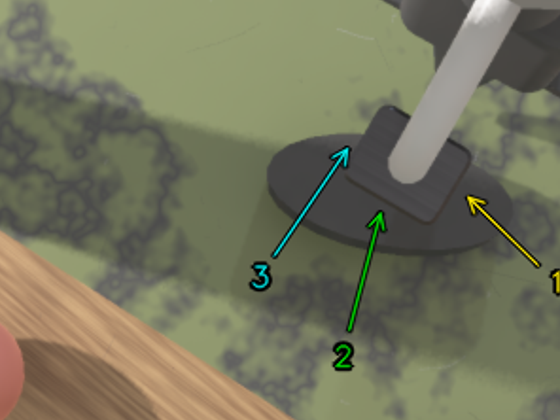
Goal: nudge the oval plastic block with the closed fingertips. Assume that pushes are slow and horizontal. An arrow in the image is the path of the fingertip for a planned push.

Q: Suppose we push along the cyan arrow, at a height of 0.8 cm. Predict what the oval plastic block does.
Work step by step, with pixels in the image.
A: The push goes from (274, 255) to (347, 149).
In the image, it goes mostly up.
The center of mass is at (387, 196).
The push's line passes left of the center of mass.
Pushing up, left of the center of mass, turns it clockwise.
Answer: It slides, and turns clockwise by about 35° (seen from above).
